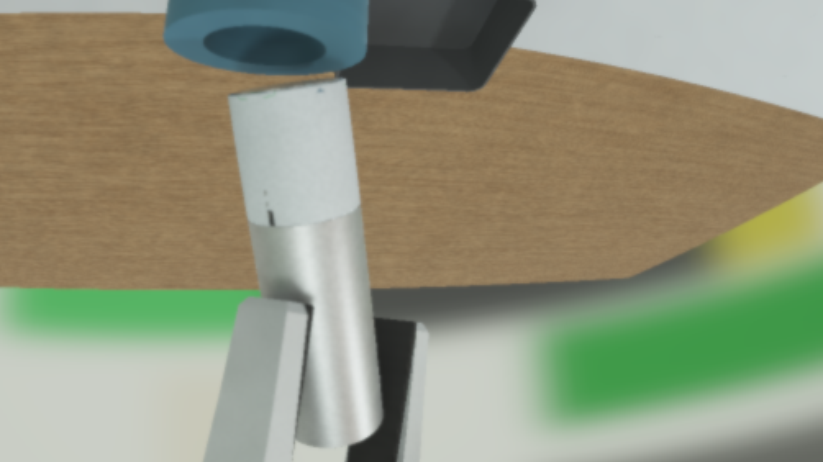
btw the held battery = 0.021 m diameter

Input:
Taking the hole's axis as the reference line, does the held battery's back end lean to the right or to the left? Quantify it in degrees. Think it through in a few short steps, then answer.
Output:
Tip at [286, 84]
50 mm back along its center line: [322, 338]
If it were straight, that would be at [268, 368]
The difference has a component of 57.5 px to the right
At about 5.34 px/mm, that's 57.5 / 5.34 = 10.8 mm
Its back end leans asin(10.8 / 50) = 12° that way, so its tip points to the left
=> 12° right
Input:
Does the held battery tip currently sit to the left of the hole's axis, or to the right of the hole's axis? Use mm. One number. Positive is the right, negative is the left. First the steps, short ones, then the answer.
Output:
Tip at [286, 84], hole at [264, 47]
Gap along the axis ≈ 5.5 mm
Pushed straight in, it lands at [288, 55]
Its miss has a component of 24.6 px to the right
Scale that way ≈ 5.69 px/mm
Offset = 24.6 / 5.69 = 4.3 mm
=> 4.3
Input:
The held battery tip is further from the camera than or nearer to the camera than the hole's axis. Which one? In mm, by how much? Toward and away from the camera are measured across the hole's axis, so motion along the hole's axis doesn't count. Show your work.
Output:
Tip at [286, 84], hole at [264, 47]
Gap along the axis ≈ 5.5 mm
Pushed straight in, it lands at [288, 55]
Its miss has a component of 6.3 px further from the camera
Scale that way ≈ 1.76 px/mm
Offset = 6.3 / 1.76 = 3.6 mm
=> 3.6 mm further
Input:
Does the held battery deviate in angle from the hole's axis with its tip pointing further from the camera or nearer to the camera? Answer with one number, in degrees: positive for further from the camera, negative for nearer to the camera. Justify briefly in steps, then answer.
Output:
If it were straight, the held battery would be seen about 75° from end-on
It's seen about 93° from end-on
Its back end leans 93 - 75 = 18° further from the camera, so its tip points nearer to the camera
=> -18
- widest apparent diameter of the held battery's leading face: 119 px
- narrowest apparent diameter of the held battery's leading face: 6 px
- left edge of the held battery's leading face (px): [227, 93]
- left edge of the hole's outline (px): [203, 43]
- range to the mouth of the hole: 10.3 cm
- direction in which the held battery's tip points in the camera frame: [-0.13, -0.95, -0.27]
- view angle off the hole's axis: 71°
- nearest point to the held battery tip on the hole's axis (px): [261, 77]
